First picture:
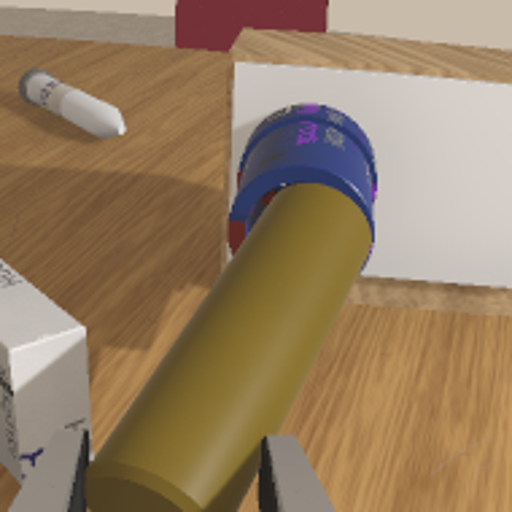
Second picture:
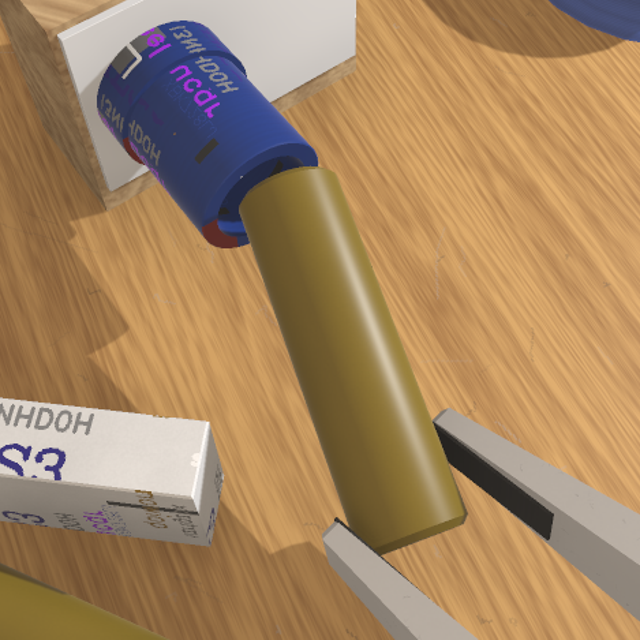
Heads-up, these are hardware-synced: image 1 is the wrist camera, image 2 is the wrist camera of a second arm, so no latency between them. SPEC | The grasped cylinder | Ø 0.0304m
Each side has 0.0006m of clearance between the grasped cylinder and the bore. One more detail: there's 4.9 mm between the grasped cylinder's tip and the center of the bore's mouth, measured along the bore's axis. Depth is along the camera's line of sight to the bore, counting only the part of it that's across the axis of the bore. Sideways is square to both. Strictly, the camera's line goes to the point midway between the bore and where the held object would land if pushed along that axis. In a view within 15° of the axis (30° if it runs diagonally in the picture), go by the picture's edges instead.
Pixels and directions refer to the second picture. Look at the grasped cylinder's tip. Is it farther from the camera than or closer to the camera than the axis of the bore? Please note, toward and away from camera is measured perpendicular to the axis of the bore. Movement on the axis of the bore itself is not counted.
Closer
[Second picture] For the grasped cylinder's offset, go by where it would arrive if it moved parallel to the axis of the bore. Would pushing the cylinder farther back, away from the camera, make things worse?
No
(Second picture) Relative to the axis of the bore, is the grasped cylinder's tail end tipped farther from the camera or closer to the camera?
Farther
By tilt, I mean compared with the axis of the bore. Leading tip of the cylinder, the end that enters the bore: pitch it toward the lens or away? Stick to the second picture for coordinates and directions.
Away
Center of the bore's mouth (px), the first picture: (300, 235)
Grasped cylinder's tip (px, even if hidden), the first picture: (320, 226)
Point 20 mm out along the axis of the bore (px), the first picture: (296, 265)
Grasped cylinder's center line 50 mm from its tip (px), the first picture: (251, 344)
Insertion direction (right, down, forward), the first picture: [0.15, -0.41, 0.90]
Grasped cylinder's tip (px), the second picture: (286, 188)
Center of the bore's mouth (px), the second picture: (262, 197)
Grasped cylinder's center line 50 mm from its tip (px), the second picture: (344, 346)
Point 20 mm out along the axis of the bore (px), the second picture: (301, 242)
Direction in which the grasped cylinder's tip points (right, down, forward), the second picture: [-0.34, -0.89, 0.31]
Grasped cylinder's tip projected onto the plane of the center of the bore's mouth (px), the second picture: (276, 177)
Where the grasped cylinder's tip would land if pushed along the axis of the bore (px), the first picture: (321, 219)
